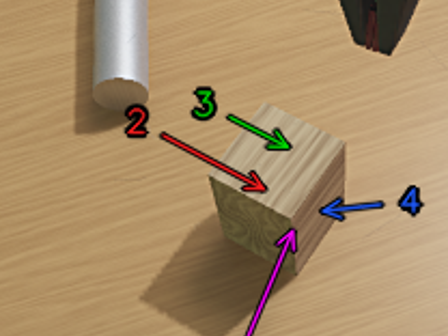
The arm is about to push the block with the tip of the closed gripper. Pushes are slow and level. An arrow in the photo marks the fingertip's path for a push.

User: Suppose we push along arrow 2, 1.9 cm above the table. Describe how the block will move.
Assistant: It slides along with almost no turn.
